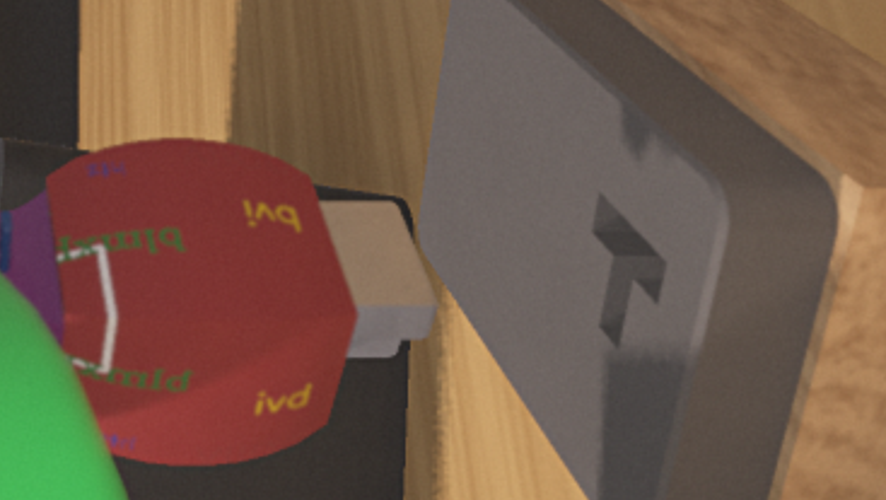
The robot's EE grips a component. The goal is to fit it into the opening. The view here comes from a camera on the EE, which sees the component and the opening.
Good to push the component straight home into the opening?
Not yet. Roll the component 15° counterclockwise, as seen from its rear end. Shift the component 0.002 m toward the top of the picture and 0.005 m to the far side. Then push it straight in.
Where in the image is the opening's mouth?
[619, 282]
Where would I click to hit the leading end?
[403, 297]
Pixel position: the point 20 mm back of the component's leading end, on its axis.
[215, 297]
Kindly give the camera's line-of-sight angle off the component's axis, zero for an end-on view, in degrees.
70
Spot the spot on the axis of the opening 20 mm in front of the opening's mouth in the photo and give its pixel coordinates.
[437, 282]
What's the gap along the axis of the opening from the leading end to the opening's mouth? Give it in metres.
0.026 m
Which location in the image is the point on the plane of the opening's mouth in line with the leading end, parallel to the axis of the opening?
[645, 297]
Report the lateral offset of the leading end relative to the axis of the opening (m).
0.005
